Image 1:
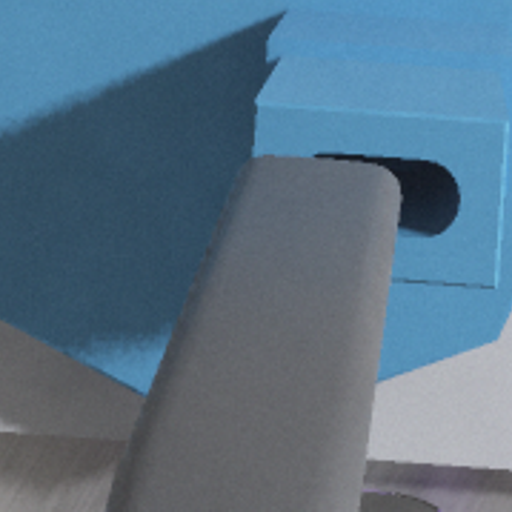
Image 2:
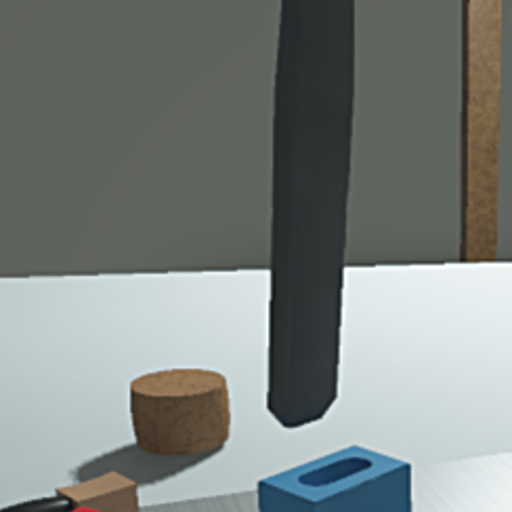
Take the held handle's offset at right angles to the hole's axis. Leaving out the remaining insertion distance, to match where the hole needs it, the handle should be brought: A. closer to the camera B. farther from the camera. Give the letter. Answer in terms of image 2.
B
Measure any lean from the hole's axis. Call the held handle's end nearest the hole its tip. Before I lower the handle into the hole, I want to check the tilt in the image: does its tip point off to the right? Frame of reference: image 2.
No
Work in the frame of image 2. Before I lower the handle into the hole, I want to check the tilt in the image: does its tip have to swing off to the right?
Yes
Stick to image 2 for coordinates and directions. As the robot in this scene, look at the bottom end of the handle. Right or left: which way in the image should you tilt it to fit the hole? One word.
right
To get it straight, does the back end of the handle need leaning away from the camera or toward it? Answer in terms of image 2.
Away from the camera
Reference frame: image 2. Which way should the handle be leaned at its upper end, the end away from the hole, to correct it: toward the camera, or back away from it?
Back away from it
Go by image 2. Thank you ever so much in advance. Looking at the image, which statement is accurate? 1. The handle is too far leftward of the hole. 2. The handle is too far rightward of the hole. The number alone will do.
1
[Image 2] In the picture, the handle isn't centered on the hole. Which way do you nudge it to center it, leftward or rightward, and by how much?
Rightward, 6.2 mm
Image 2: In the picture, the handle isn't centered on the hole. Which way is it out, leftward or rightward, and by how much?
Leftward, 6.2 mm
